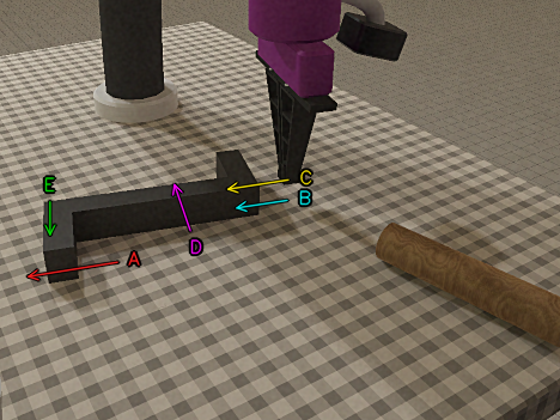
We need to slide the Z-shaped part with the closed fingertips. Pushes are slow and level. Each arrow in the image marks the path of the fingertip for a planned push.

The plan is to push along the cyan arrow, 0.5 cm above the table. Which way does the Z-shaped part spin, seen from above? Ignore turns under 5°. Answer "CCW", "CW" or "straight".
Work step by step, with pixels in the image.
The push goes from (287, 200) to (236, 207).
In the image, it goes mostly left.
The center of mass is at (154, 208). Projected to the push's height, it's at (155, 218).
The push's line passes through the center of mass.
Pushing left, through the center of mass, slides it with almost no turn.
Answer: straight
